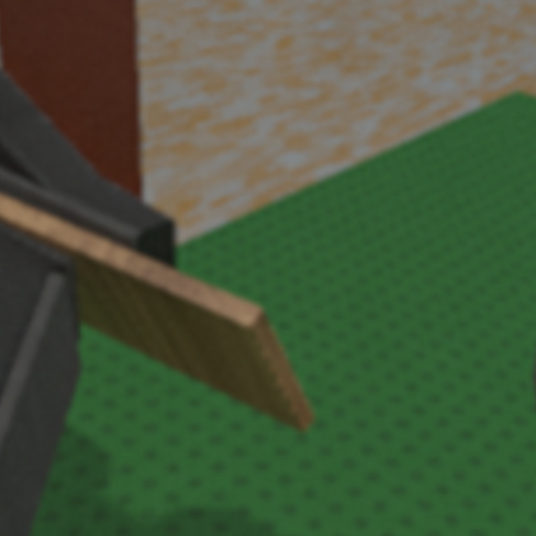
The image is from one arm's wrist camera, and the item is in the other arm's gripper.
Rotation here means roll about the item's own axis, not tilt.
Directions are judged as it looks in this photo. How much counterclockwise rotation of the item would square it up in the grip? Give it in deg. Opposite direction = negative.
-27
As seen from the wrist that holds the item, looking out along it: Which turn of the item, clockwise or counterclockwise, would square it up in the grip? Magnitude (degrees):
Counterclockwise, 27°
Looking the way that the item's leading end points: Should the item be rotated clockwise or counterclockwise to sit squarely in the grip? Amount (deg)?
Counterclockwise, 27°
